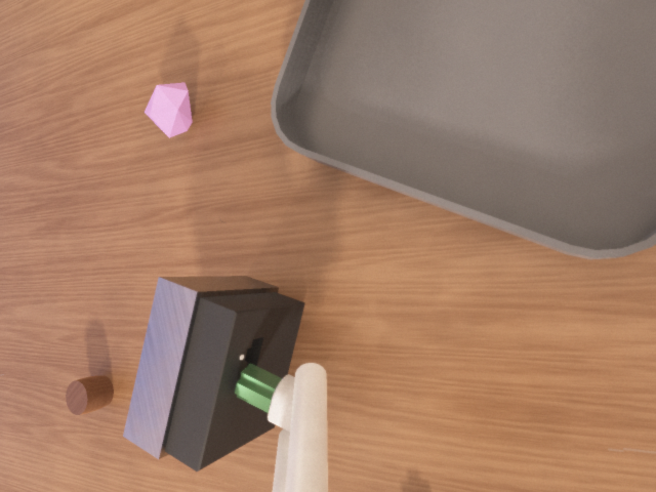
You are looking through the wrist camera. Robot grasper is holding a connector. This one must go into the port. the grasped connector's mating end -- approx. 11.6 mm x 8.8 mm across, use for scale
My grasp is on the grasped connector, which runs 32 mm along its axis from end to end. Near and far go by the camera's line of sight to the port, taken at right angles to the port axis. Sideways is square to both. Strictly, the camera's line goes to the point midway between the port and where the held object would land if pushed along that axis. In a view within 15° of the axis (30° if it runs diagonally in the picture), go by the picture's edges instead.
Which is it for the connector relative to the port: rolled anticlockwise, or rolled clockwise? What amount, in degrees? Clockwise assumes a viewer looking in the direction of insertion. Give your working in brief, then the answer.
Across its tip, its midline runs from (240, 391) to (245, 367)
Matched to the port, that would run from (238, 393) to (248, 365)
So it's rolled about 17° anticlockwise
So: anticlockwise, 17 deg

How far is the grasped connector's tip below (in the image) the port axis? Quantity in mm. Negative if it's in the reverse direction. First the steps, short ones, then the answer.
Tip at (243, 379), port at (255, 353)
Gap along the axis ≈ 1.4 mm
Pushed straight in, it lands at (240, 378)
Its miss has a component of 28.9 px toward the bottom of the picture
Scale that way ≈ 2.73 px/mm
Offset = 28.9 / 2.73 = 10.6 mm
So: 10.6

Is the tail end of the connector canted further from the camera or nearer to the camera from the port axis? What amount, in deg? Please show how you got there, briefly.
If it were straight, the connector would be seen about 60° from end-on
It's seen about 72° from end-on
Its tail end leans 72 - 60 = 12° further from the camera, so its tip points nearer to the camera
So: further, 12 deg
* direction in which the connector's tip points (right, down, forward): [-0.90, -0.35, 0.26]
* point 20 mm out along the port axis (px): (297, 372)
